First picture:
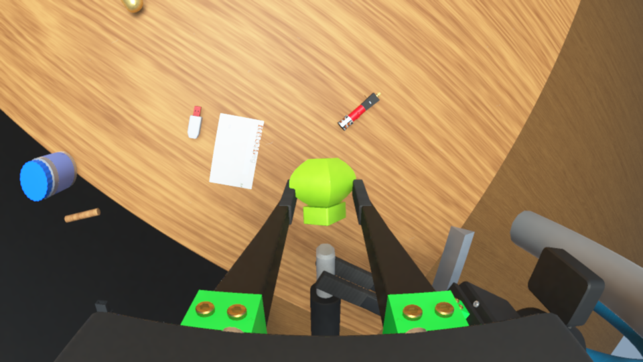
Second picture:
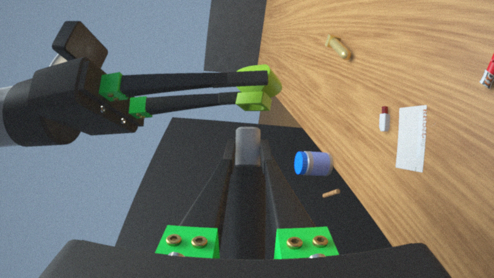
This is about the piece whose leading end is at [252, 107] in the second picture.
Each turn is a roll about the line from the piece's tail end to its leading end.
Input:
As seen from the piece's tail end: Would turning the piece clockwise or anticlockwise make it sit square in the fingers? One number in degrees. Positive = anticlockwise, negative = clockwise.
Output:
28
